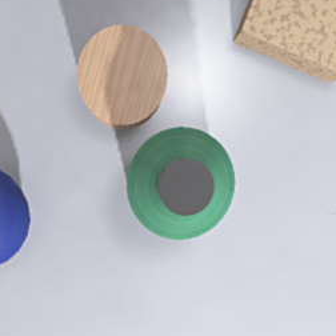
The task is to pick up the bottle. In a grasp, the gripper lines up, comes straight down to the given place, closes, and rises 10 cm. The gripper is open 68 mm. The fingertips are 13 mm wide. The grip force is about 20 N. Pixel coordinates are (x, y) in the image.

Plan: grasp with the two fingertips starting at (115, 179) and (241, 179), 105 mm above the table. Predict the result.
It's held firmly, and lifts cleanly.
